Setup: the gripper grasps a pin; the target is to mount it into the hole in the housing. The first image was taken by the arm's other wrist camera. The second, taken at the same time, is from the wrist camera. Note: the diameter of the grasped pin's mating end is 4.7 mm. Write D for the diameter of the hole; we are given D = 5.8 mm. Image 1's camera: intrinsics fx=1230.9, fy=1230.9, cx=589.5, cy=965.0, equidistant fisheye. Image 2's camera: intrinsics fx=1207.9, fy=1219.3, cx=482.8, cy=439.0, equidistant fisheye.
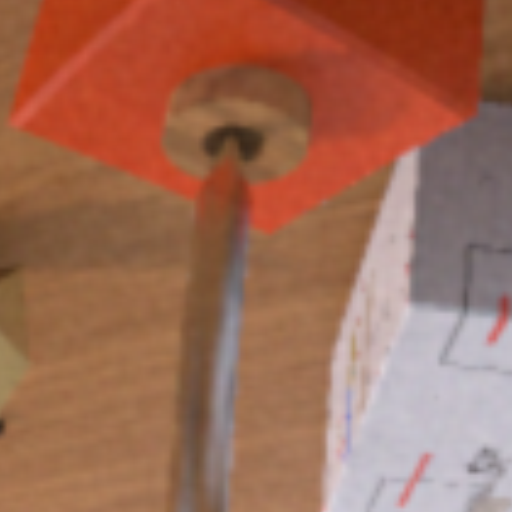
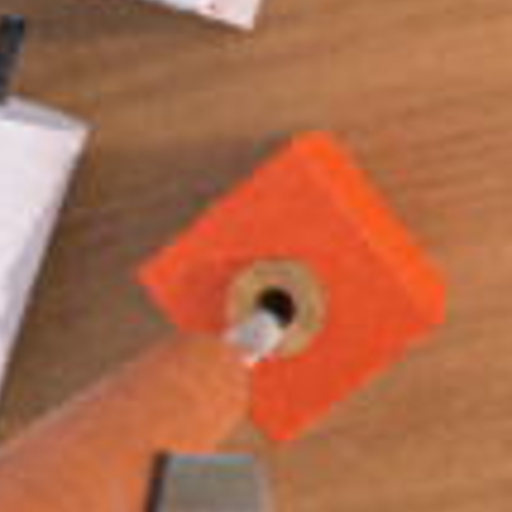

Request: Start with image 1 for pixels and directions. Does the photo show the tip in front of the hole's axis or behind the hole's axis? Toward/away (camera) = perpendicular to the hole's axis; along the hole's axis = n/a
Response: in front
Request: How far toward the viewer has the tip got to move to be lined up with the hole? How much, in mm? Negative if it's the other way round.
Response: -1.5
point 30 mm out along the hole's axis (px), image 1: (196, 449)
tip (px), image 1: (232, 135)
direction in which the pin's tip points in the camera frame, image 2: [0.02, -0.25, 0.97]
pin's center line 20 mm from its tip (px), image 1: (210, 331)
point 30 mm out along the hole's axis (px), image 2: (226, 355)
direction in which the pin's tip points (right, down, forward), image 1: [-0.02, -1.00, -0.02]
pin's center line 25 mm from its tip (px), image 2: (230, 356)
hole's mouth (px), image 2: (273, 309)
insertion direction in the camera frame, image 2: [0.00, -0.27, 0.96]
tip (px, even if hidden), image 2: (272, 321)
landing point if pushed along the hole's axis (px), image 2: (272, 321)
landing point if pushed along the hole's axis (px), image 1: (232, 134)
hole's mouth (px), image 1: (234, 144)
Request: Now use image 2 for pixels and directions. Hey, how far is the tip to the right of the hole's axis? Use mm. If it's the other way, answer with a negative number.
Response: -0.2
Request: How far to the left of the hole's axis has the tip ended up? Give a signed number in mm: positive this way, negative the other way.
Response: 0.2
